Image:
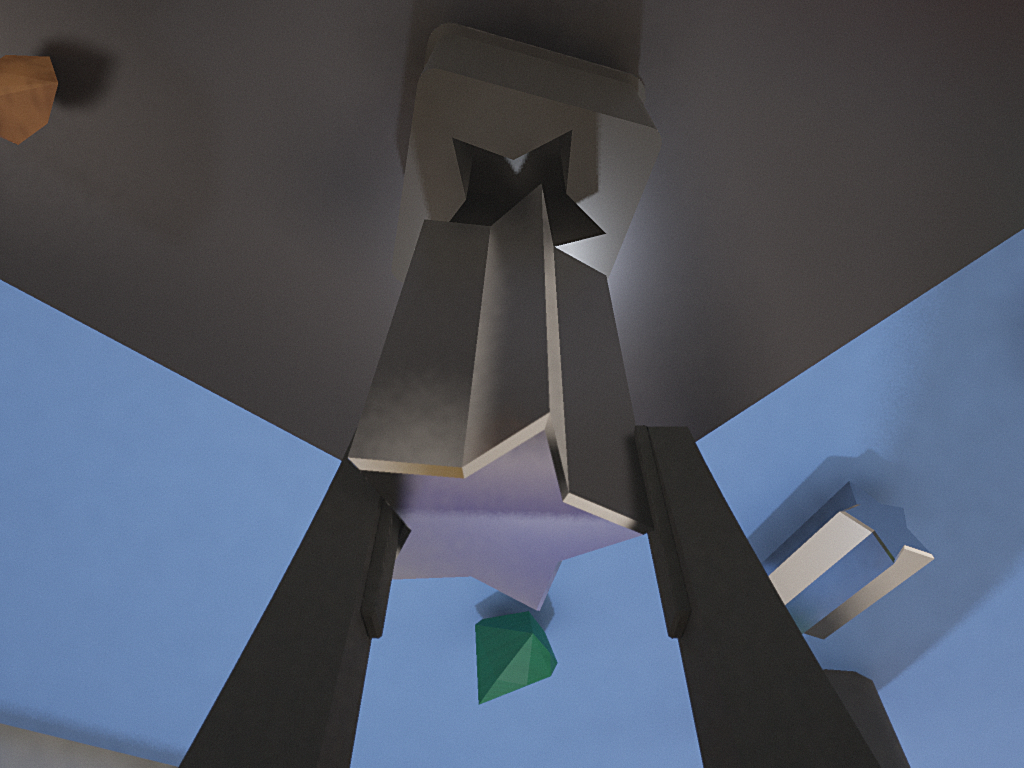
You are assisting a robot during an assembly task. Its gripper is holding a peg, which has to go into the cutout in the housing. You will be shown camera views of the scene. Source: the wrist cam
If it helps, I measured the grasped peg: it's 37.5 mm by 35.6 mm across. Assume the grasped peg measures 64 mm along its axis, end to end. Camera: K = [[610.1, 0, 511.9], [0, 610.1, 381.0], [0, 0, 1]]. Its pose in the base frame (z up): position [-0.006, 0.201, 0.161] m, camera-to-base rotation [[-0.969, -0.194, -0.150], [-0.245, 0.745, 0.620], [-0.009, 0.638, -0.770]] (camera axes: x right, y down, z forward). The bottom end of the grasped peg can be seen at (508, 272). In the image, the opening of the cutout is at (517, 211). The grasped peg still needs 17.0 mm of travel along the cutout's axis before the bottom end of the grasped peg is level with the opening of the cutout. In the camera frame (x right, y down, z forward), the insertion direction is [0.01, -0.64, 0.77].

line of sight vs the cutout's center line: 24.1°
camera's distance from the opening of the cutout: 13.8 cm
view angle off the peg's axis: 28.8°
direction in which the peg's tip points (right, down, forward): [0.02, -0.63, 0.78]
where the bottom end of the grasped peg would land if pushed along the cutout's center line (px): (509, 234)
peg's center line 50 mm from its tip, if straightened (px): (503, 451)
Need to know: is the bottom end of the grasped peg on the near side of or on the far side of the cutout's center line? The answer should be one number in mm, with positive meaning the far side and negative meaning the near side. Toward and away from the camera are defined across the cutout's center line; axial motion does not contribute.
5.3
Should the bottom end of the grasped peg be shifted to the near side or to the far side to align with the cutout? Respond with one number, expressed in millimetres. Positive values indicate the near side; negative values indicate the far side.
5.3
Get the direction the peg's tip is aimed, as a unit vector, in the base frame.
[-0.02, 0.01, -1.00]
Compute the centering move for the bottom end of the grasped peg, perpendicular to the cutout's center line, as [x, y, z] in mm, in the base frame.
[-0.3, -5.5, 0.0]
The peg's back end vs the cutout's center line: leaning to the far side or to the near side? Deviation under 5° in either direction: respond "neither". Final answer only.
neither
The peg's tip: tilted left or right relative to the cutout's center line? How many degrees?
right, 0.8°
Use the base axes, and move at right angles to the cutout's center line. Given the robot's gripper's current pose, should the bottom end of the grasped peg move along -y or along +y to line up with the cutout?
-y
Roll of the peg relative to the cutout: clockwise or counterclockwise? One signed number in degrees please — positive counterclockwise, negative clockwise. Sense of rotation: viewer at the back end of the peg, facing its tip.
14.2
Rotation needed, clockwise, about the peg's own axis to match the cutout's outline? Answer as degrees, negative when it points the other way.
14.2
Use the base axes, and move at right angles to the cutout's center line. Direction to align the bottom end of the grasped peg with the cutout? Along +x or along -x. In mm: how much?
-x, 0.3 mm
